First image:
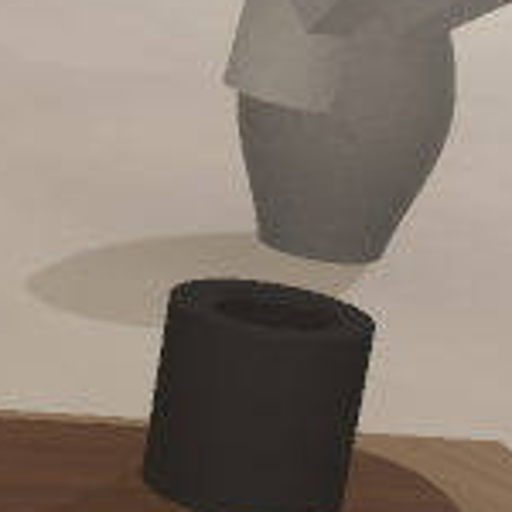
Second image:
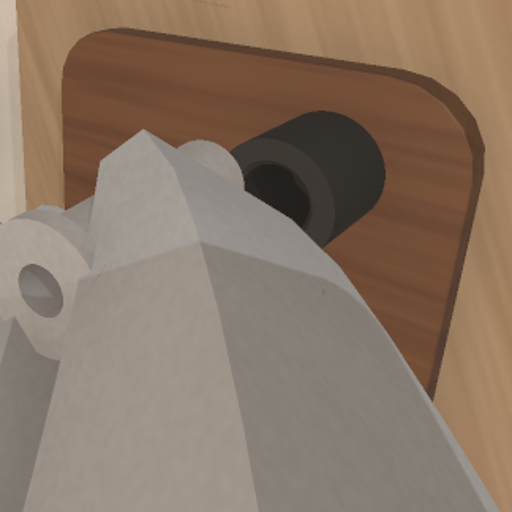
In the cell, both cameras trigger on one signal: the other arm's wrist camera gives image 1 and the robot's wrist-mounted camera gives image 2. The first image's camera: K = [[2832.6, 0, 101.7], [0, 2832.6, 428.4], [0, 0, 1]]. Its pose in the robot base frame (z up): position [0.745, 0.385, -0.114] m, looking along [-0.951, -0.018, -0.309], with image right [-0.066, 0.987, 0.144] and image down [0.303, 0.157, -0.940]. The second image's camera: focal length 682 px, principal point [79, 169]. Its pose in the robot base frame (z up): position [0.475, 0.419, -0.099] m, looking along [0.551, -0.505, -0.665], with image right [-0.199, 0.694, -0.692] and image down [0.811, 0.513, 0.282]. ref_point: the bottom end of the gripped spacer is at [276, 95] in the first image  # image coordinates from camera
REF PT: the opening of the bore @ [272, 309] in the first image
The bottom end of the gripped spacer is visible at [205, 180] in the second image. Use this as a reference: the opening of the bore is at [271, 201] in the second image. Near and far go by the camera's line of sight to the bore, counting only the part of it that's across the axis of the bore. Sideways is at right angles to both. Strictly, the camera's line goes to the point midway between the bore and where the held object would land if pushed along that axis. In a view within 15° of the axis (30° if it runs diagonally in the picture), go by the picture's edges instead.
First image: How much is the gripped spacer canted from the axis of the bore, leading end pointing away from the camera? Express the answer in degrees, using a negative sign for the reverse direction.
-2
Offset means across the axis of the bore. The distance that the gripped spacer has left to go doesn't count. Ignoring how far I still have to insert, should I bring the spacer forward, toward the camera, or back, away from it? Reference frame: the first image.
I should bring it forward.
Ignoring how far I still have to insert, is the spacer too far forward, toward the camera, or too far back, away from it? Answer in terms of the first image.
It's too far back.
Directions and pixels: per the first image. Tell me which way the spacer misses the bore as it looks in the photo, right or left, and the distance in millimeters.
Left, 2.6 millimeters
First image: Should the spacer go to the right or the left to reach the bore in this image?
The right
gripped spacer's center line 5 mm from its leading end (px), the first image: [292, 36]
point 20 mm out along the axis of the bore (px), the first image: [313, 68]
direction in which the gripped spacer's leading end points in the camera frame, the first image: [-0.25, 0.93, 0.27]
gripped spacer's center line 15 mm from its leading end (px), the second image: [130, 230]
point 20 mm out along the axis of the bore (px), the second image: [179, 258]
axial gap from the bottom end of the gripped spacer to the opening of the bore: 15.9 mm
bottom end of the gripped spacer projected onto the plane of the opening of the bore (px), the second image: [277, 142]
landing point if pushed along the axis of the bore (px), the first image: [245, 280]
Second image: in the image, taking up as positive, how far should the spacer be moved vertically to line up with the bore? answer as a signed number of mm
-6.0 mm
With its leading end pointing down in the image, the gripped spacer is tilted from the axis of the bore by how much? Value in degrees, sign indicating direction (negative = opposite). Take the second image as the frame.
-4
